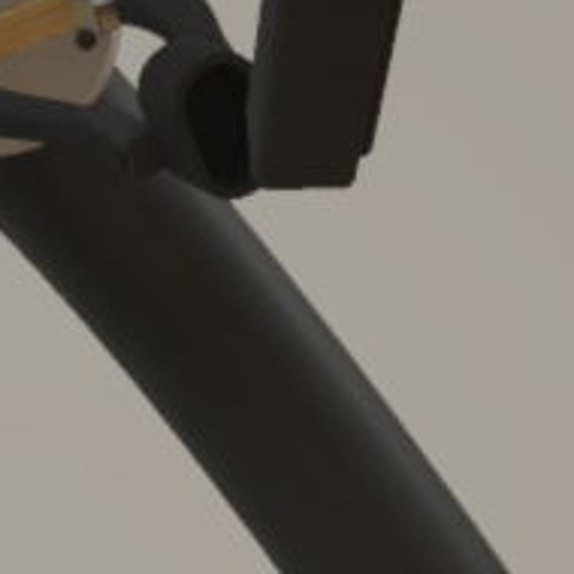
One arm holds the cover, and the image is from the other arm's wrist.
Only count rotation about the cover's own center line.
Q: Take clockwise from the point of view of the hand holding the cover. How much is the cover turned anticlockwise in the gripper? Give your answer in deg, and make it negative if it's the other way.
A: -7
